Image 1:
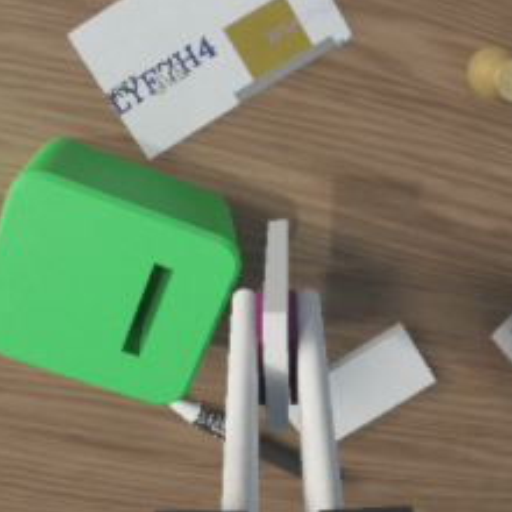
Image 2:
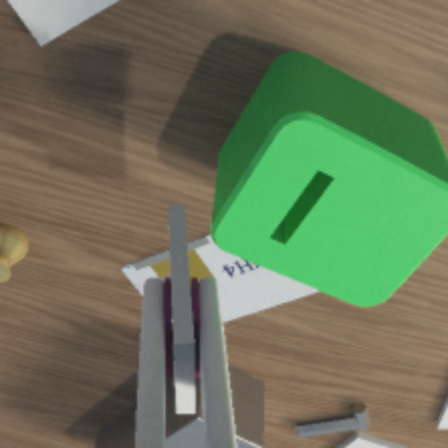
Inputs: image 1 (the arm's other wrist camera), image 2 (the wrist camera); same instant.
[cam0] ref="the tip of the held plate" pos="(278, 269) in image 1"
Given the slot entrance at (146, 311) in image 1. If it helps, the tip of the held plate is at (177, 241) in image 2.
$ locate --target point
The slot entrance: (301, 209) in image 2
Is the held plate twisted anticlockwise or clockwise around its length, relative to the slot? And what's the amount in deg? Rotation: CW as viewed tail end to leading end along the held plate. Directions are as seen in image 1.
Anticlockwise, 24°
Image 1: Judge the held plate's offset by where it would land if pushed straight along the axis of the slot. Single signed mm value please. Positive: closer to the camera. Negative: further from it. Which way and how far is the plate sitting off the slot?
11.0
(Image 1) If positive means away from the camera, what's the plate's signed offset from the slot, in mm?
-11.0 mm
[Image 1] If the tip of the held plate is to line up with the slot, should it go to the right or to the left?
Left
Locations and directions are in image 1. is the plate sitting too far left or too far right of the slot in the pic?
too far right
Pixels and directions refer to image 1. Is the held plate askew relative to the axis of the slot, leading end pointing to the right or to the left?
Right
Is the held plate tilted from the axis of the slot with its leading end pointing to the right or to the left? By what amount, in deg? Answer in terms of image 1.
Right, 8°
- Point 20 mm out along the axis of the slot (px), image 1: (144, 340)
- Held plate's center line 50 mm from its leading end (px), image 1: (276, 351)
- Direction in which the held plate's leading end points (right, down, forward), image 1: [-0.05, -0.38, 0.92]
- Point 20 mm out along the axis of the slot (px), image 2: (303, 247)
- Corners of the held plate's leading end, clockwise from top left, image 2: (168, 204), (184, 204), (185, 275), (170, 275)
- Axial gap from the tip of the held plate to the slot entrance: 0.0049 m
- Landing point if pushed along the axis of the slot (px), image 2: (178, 232)
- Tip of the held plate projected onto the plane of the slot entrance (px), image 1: (276, 263)
